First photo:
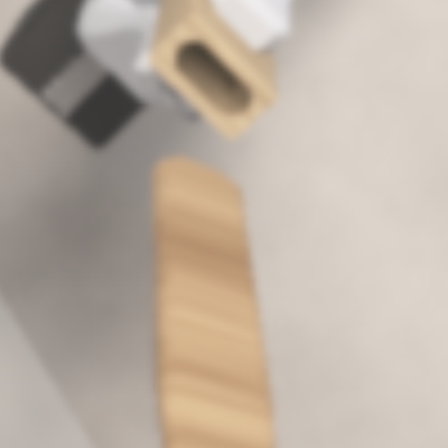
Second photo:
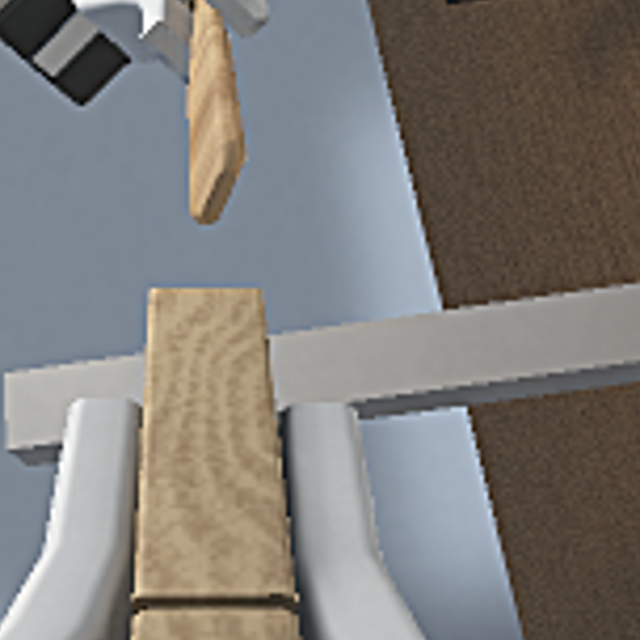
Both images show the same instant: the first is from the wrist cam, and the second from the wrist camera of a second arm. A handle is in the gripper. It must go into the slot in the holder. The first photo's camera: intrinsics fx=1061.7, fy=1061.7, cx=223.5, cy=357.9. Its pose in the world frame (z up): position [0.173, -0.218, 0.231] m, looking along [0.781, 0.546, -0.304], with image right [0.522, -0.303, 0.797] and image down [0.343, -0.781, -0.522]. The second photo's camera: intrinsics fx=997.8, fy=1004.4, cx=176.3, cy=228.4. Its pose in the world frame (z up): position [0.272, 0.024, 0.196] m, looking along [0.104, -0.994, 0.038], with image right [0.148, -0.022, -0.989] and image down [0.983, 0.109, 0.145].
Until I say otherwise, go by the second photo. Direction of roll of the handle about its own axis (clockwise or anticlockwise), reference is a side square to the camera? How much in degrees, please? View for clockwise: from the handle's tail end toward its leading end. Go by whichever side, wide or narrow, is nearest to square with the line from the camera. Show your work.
Across its leading end, its midline runs from [209, 193] to [227, 199]
Square to the camera, that would run from [209, 197] to [228, 195]
So it's rolled about 26° anticlockwise
=> 26° anticlockwise
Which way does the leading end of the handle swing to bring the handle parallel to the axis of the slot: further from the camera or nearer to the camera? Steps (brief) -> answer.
Leading end at [218, 196]
50 mm back along its center line: [209, 72]
If it were straight, that would be at [211, 47]
The difference has a component of 24.2 px further from the camera
At about 5.25 px/mm, that's 24.2 / 5.25 = 4.6 mm
Its tail end leans asin(4.6 / 50) = 5° that way, so its leading end points nearer to the camera
=> Further
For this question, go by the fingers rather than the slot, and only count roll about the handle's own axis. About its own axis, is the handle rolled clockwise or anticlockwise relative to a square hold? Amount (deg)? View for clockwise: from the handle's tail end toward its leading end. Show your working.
Across its leading end, its midline runs from [209, 193] to [227, 199]
Square in the fingers, that would run from [212, 190] to [225, 202]
So it's rolled about 24° clockwise
=> 24° clockwise
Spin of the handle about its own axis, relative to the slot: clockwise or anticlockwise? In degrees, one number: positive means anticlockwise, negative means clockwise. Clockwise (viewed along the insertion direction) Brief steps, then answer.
Across its leading end, its midline runs from [209, 193] to [227, 199]
Matched to the slot, that would run from [209, 196] to [228, 196]
So it's rolled about 22° anticlockwise
=> 22
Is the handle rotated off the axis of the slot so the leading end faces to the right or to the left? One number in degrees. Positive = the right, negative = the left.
1
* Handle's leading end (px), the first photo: [196, 171]
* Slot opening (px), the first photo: [213, 78]
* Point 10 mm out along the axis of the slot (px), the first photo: [212, 100]
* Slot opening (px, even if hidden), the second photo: [205, 366]
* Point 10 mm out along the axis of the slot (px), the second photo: [204, 308]
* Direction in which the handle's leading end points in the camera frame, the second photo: [0.00, 0.47, -0.88]
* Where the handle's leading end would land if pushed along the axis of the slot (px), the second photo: [227, 364]
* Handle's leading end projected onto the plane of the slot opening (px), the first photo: [203, 87]
